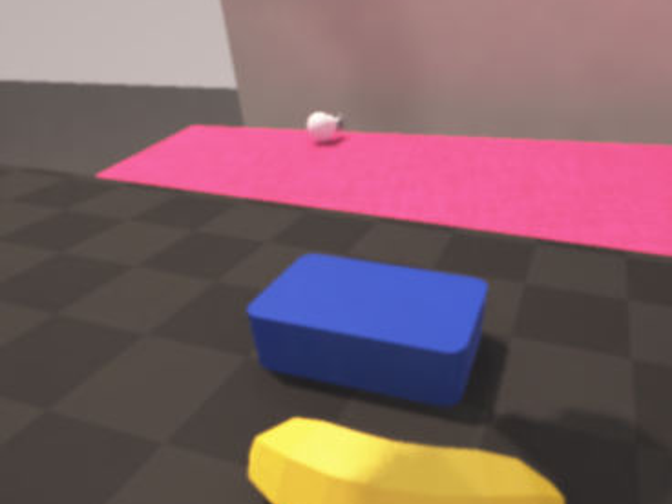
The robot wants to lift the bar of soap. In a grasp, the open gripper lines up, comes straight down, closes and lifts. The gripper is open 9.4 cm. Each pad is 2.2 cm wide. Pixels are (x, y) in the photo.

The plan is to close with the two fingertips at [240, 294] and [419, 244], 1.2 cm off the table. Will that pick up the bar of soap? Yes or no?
No
